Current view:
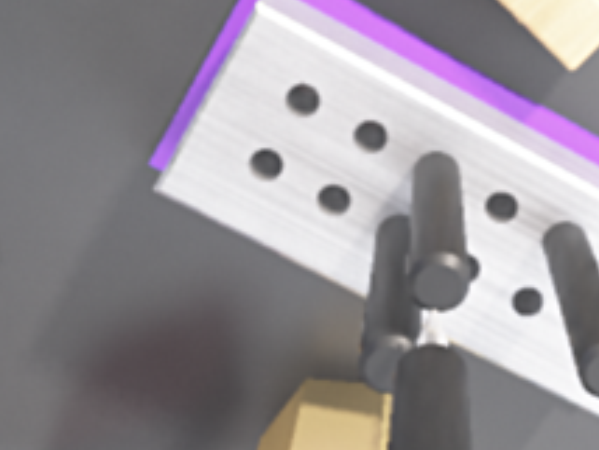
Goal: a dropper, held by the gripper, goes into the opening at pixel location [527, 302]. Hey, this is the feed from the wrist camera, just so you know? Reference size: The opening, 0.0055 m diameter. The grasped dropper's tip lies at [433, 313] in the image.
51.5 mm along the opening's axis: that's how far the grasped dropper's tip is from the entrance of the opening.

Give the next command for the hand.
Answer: Move the dropper 12.9 mm right and 21.5 mm away from the camera. Then slide it straight in.
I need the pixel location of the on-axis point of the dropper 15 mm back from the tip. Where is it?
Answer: [431, 369]
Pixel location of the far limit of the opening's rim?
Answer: [529, 317]
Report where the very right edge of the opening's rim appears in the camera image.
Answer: [544, 299]
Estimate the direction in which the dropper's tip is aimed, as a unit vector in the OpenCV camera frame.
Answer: [-0.07, -0.20, 0.98]
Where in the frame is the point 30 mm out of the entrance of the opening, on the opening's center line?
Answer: [544, 384]
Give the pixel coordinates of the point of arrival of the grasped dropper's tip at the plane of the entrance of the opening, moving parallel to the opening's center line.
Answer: [432, 187]
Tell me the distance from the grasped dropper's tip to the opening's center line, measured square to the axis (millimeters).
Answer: 25.1
